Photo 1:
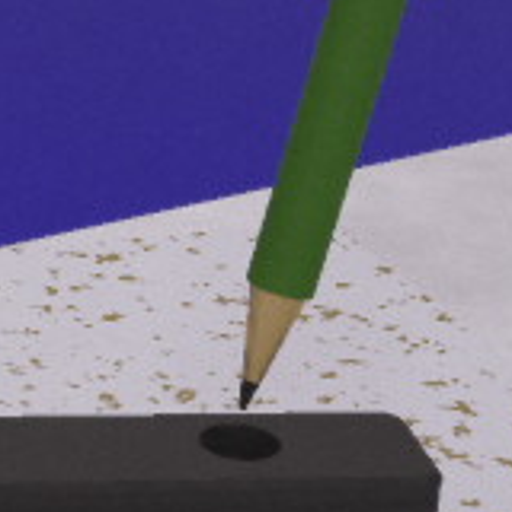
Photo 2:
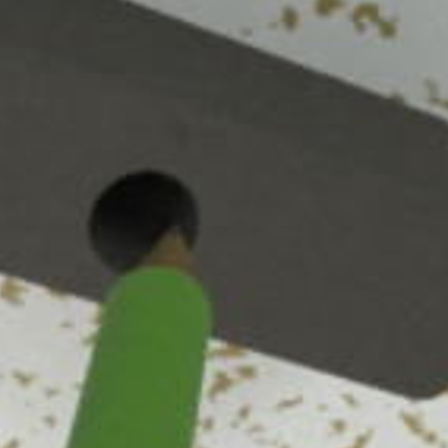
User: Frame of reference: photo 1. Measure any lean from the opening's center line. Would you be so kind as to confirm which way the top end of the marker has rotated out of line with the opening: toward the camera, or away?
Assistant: Away

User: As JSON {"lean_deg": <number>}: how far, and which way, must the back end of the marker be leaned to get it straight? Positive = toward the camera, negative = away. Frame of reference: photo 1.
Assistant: {"lean_deg": 7}

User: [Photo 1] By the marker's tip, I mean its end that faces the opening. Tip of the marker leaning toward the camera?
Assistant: Yes

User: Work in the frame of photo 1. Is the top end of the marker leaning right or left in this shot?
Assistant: Right.

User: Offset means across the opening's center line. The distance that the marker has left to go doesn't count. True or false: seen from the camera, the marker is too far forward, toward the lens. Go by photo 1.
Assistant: True

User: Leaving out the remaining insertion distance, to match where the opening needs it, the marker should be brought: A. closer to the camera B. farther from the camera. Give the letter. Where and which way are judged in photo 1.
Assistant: B
